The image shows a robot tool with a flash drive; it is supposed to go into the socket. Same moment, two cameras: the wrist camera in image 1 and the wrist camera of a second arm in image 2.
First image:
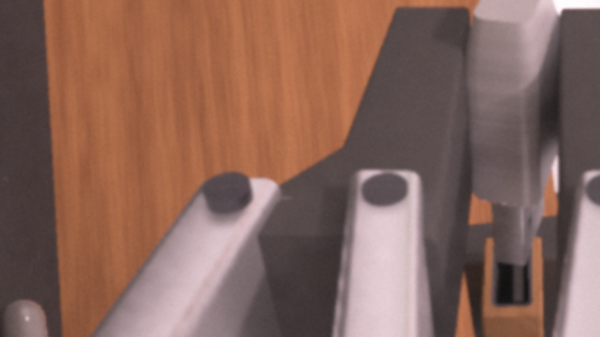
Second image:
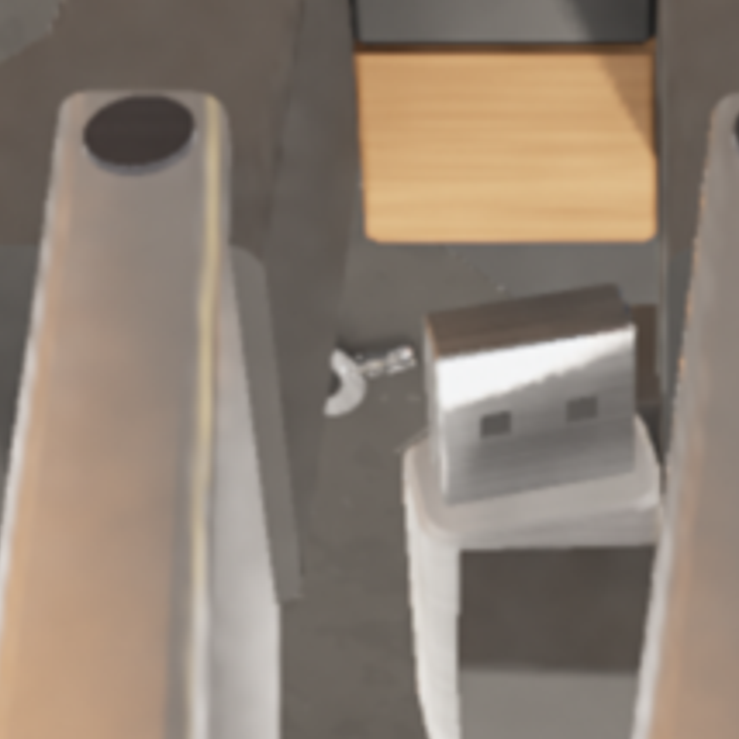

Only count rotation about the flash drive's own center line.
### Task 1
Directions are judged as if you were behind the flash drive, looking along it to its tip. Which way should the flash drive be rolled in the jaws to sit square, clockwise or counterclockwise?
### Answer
counterclockwise
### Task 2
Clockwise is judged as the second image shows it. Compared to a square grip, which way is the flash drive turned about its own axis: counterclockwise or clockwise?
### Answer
counterclockwise
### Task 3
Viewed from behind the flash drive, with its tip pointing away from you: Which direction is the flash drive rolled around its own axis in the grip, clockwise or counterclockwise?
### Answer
clockwise
